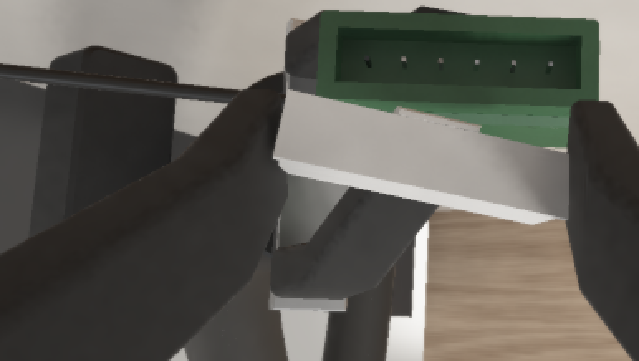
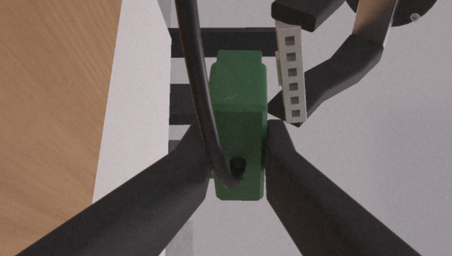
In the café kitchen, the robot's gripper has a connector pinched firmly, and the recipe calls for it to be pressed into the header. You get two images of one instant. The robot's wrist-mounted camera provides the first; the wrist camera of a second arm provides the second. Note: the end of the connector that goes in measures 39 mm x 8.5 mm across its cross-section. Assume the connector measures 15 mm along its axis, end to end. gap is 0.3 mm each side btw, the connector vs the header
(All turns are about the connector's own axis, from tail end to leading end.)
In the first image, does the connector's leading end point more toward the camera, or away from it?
away
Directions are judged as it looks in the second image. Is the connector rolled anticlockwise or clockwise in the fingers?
anticlockwise
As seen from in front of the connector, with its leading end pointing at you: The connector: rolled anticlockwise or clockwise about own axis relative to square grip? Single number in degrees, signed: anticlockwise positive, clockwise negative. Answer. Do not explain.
8.7
